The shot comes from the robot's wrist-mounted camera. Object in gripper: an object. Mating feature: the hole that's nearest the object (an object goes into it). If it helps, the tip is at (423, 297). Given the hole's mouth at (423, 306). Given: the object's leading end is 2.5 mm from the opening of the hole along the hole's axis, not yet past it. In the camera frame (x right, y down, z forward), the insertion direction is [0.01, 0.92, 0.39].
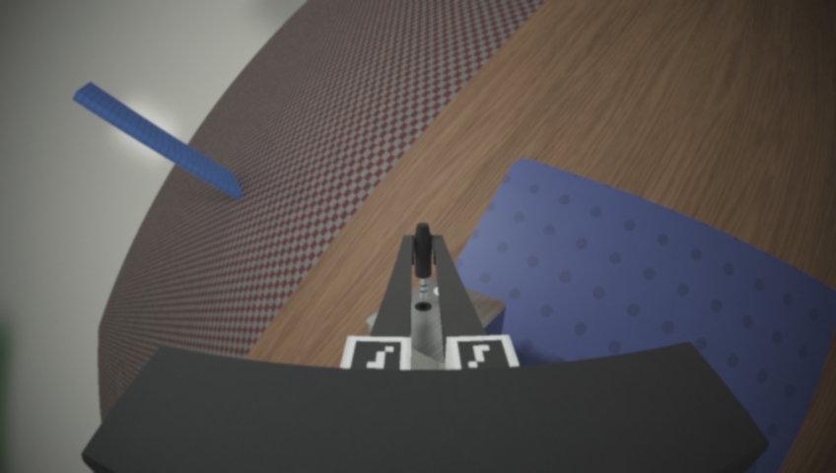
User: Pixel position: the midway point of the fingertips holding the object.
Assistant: (422, 238)
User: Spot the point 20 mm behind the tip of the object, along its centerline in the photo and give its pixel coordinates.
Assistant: (423, 264)
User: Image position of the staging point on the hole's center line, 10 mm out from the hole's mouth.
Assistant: (423, 290)
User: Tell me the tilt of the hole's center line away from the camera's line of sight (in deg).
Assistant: 55.8
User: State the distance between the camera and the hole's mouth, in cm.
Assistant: 18.1 cm
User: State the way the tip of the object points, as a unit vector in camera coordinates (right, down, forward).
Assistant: [0.02, 0.93, 0.38]
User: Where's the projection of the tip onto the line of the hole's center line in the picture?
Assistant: (423, 302)
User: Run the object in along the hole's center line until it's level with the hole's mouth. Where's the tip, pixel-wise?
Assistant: (423, 301)
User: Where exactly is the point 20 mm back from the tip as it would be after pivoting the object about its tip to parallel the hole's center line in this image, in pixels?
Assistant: (423, 264)
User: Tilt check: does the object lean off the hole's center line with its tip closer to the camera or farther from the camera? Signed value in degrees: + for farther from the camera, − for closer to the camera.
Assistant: -0.6
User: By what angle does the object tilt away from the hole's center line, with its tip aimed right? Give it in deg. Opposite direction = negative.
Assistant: 0.6
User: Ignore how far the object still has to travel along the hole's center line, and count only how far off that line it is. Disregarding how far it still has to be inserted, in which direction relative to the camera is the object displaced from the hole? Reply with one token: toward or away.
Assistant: away
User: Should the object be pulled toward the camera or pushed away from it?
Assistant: pulled
